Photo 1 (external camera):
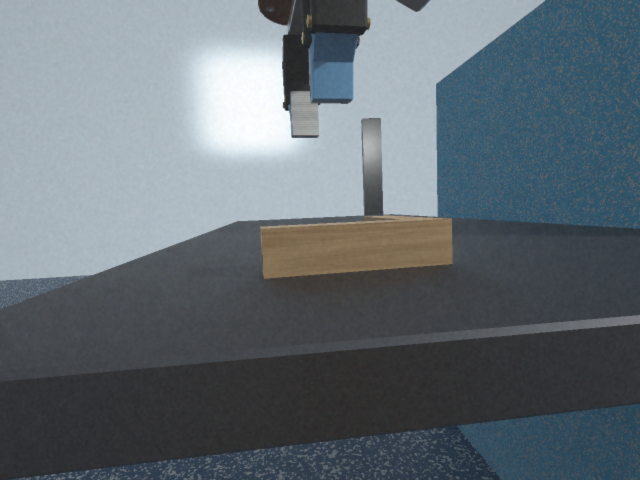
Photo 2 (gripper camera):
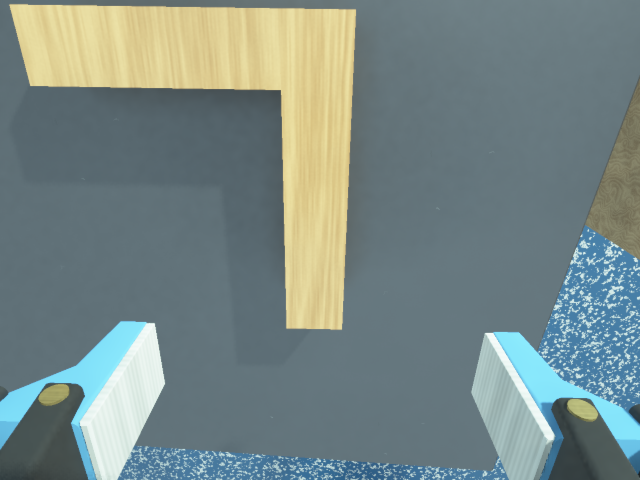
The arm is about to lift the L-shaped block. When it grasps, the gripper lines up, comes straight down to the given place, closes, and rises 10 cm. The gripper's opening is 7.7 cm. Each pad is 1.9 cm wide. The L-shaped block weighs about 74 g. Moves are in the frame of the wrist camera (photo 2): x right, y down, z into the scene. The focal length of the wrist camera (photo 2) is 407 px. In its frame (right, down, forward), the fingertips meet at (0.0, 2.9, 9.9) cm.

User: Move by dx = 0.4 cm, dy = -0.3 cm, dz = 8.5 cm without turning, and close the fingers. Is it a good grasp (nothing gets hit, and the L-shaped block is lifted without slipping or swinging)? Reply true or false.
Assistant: true

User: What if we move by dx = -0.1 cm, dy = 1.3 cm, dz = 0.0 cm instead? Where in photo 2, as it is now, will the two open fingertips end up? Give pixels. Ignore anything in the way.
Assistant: (155, 407) and (471, 416)

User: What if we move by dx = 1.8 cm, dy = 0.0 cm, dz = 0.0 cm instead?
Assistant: (236, 353) and (552, 362)
